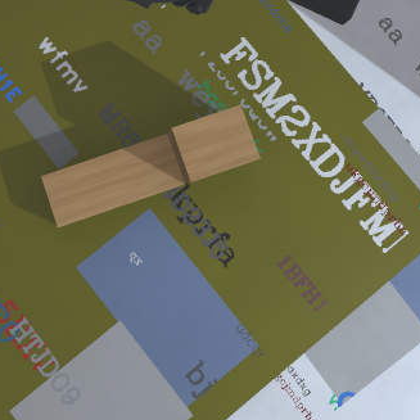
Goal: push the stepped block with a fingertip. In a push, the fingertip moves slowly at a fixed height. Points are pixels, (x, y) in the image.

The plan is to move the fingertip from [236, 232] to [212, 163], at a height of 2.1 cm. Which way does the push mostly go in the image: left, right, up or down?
up

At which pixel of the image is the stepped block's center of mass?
[167, 161]

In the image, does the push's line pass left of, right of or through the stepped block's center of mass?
Right of it

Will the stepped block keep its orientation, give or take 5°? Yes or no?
No
